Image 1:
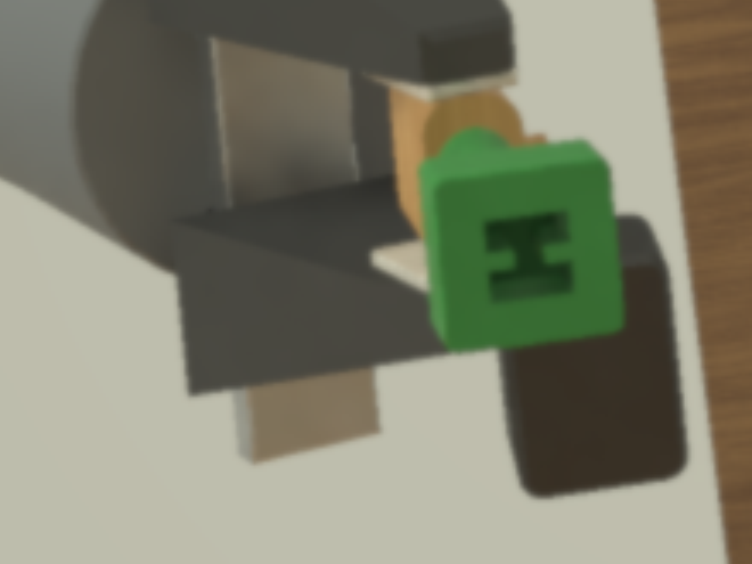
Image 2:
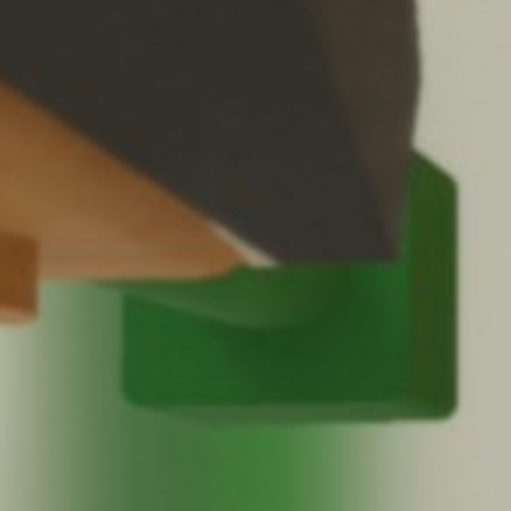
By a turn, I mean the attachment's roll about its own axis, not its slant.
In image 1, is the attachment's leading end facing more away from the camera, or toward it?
toward

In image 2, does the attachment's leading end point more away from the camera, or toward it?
away
